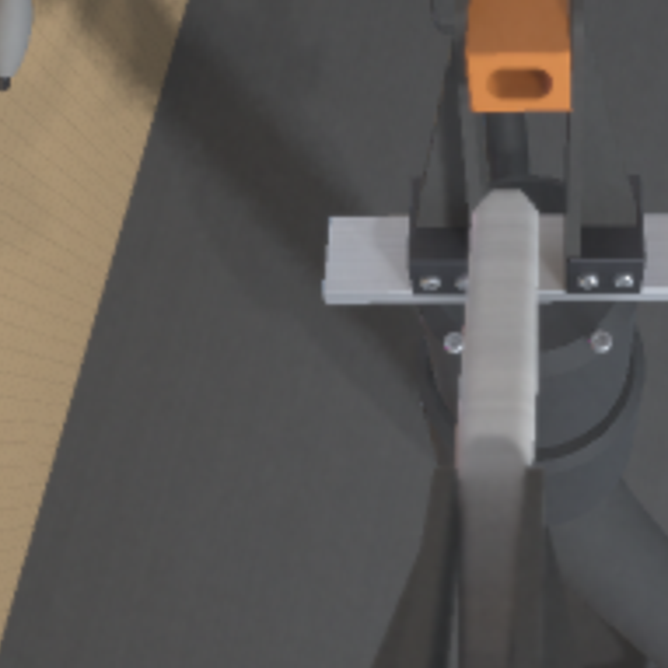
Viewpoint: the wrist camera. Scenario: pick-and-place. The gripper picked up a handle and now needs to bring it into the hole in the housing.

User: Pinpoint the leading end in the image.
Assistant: [506, 198]
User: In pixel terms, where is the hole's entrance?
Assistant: [519, 84]
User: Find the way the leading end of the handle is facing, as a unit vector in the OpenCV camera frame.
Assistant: [0.00, -0.69, 0.72]
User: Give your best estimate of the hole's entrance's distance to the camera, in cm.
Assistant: 20.5 cm
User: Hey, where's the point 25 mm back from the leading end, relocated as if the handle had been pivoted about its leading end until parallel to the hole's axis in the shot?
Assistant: [502, 328]
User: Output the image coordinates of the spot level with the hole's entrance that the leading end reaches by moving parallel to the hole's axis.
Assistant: [510, 75]
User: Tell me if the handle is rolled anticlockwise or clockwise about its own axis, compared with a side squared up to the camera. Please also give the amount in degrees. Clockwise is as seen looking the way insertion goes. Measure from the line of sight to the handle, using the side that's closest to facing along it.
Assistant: 4.6° anticlockwise
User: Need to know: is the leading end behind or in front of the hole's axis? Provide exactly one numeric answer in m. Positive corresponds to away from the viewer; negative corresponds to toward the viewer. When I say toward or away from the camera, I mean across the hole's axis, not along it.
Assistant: -0.0019
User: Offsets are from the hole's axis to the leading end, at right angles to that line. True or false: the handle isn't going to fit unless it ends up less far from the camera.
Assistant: False
